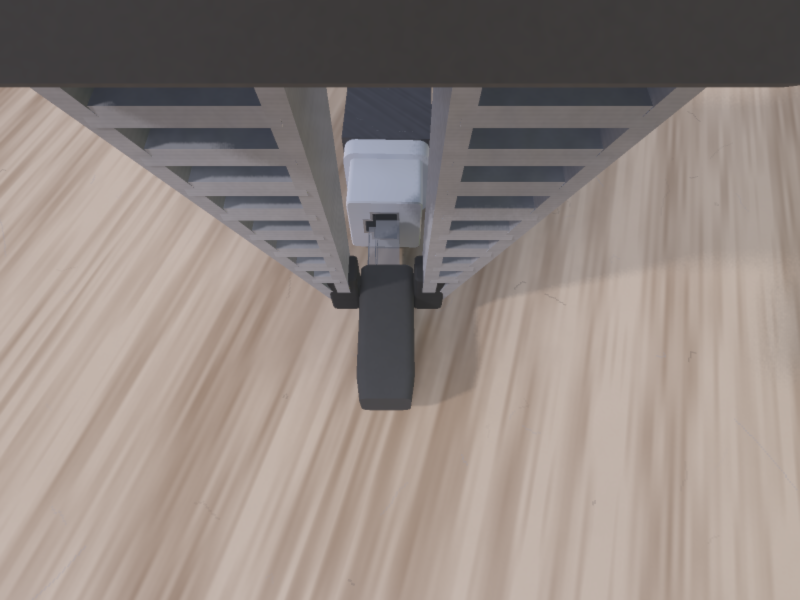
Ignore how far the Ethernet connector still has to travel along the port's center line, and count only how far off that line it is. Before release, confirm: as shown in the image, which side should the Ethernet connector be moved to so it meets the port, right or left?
Left
